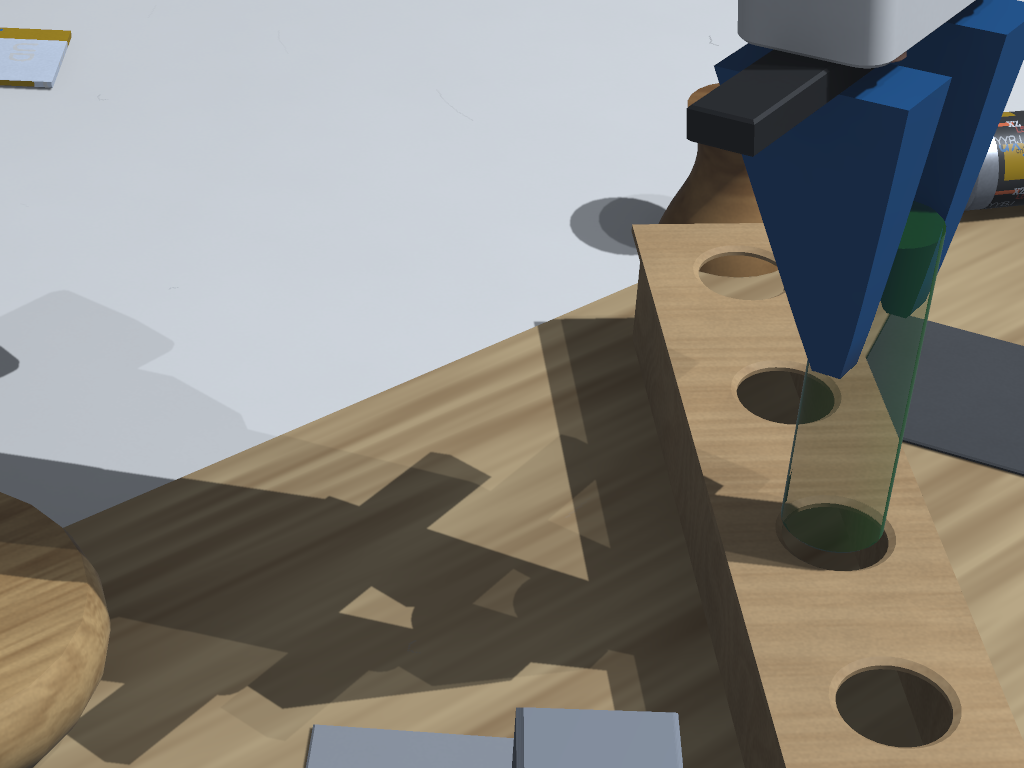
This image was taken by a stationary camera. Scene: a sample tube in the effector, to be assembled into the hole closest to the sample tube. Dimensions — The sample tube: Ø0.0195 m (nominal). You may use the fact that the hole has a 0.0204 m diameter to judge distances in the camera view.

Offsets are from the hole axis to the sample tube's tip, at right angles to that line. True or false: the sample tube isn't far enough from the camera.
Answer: True
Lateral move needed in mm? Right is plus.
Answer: 1 mm
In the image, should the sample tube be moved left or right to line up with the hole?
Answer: Right
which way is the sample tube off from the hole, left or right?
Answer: left
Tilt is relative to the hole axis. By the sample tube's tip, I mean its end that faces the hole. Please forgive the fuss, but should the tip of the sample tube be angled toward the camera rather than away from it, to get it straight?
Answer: No
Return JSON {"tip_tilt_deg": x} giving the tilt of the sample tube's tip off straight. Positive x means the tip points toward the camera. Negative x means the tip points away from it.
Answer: {"tip_tilt_deg": 2}
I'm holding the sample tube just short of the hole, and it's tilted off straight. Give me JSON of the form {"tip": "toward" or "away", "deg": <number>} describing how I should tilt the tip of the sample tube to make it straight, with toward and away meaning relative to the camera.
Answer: {"tip": "away", "deg": 2}
